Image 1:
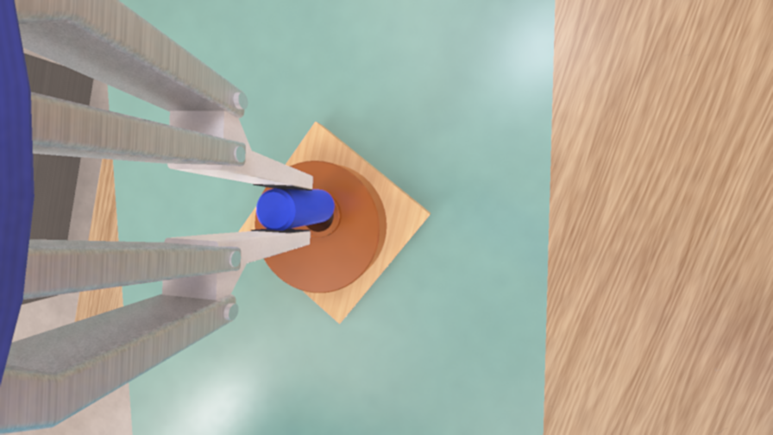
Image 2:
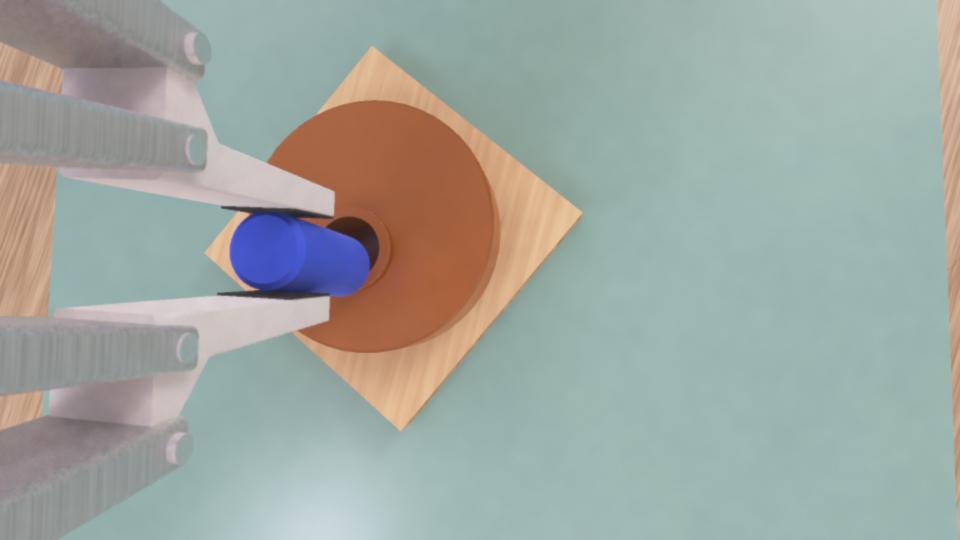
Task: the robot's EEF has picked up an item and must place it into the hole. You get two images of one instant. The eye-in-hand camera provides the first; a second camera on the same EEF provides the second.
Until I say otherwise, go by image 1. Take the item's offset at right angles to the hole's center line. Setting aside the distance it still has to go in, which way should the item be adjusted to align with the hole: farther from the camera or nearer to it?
Farther
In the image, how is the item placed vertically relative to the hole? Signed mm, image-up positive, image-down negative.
+5 mm
